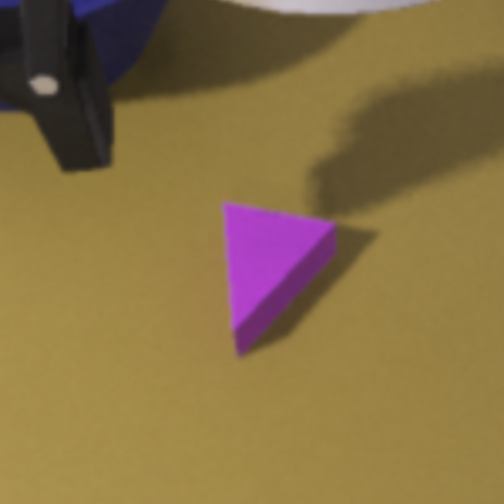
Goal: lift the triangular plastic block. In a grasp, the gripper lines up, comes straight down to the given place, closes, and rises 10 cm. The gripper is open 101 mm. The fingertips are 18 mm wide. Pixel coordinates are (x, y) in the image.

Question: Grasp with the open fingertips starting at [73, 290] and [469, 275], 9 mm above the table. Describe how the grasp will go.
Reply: It's held firmly, and lifts cleanly.
